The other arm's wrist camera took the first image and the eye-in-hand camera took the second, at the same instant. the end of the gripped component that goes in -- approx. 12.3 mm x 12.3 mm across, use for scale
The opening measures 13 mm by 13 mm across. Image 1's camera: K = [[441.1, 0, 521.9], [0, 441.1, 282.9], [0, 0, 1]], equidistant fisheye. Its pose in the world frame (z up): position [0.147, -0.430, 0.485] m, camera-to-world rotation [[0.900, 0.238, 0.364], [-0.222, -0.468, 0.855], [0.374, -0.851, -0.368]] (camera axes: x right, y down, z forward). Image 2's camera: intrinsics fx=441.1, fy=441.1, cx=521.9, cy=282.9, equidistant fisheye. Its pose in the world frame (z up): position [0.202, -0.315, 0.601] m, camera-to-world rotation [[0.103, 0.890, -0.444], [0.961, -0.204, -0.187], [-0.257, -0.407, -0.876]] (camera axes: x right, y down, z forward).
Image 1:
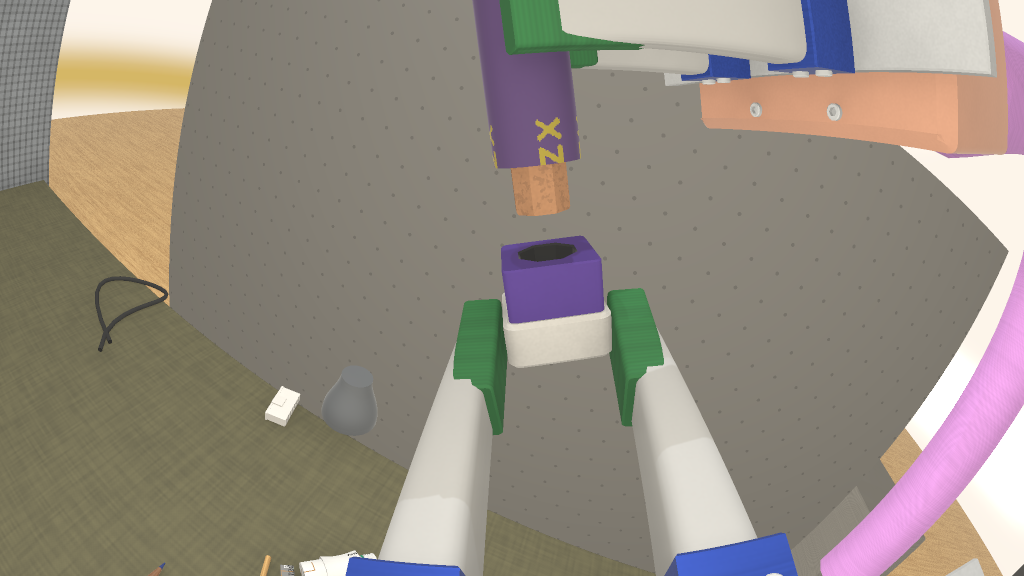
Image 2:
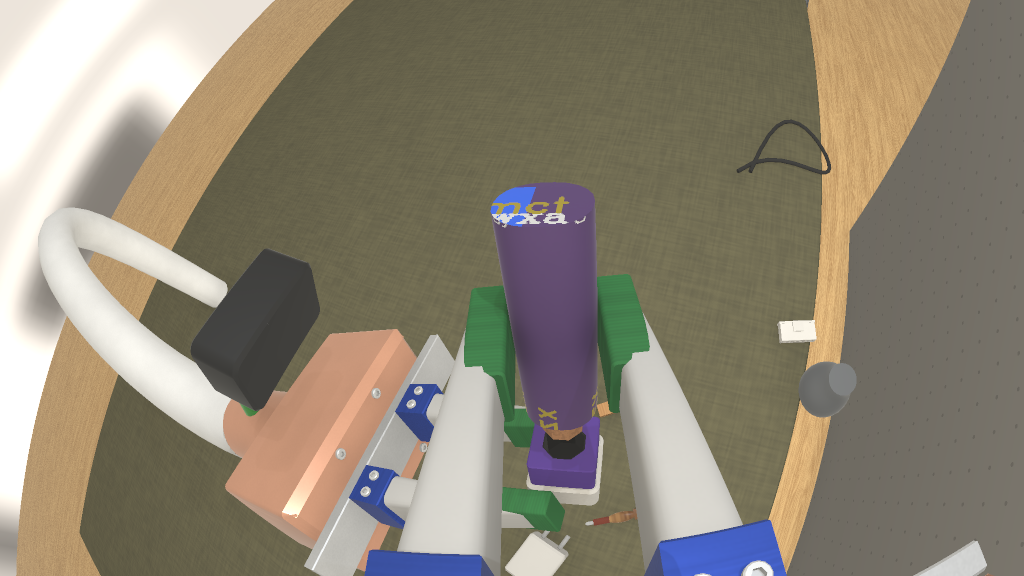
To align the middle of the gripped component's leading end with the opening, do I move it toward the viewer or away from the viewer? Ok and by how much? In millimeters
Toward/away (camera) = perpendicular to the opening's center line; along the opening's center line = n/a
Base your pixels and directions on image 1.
Toward, 0.1 mm
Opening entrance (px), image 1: [547, 251]
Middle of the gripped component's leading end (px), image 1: [542, 209]
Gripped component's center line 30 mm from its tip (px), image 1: [527, 81]
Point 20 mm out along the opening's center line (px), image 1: [537, 168]
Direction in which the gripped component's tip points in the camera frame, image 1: [0.12, 0.93, 0.35]
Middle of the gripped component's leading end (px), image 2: [563, 424]
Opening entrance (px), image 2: [564, 441]
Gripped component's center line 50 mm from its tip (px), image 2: [552, 301]
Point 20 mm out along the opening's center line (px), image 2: [561, 405]
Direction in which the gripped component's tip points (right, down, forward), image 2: [0.12, 0.80, 0.59]
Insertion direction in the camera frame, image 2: [0.11, 0.80, 0.59]
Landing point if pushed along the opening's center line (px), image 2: [564, 441]
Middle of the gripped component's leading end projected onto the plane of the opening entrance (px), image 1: [547, 251]
